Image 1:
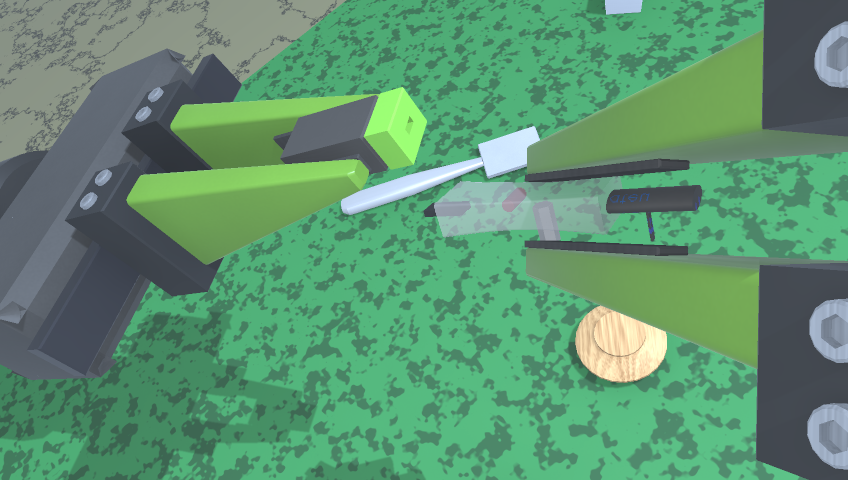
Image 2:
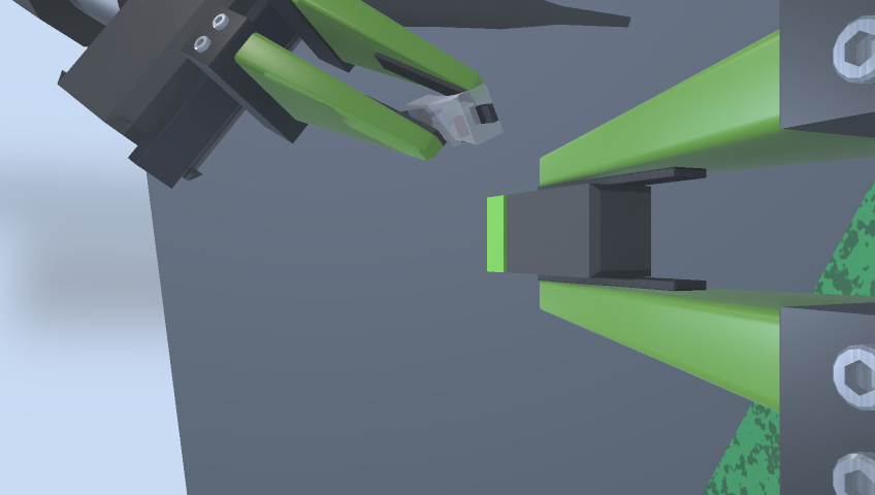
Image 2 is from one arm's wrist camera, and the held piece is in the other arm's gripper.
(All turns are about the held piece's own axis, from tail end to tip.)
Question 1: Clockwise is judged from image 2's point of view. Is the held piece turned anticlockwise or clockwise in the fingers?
Clockwise

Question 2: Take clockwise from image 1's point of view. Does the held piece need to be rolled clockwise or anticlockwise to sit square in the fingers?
Clockwise
